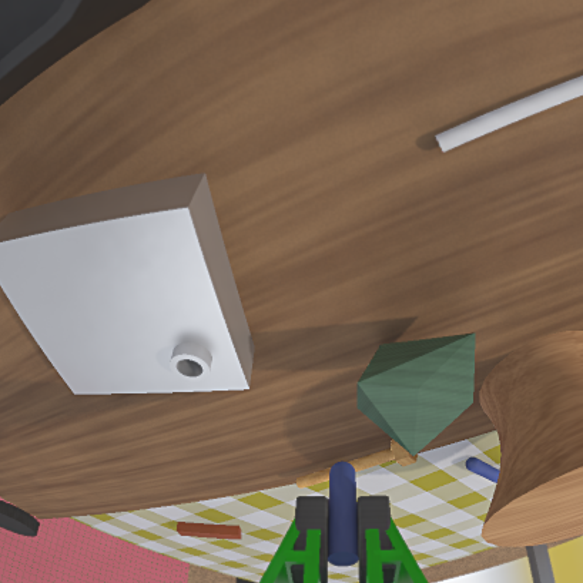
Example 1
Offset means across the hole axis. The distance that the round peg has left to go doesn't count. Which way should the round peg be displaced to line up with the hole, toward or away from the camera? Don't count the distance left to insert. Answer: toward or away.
toward
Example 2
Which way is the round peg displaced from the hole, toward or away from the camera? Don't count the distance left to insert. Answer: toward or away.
away
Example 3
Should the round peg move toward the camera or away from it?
toward
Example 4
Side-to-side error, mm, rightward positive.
45 mm
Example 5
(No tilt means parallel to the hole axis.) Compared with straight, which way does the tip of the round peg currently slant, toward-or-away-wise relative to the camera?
Away from the camera
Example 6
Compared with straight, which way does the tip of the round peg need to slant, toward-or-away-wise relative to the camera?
Toward the camera
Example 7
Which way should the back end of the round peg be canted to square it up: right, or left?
It should be canted right.
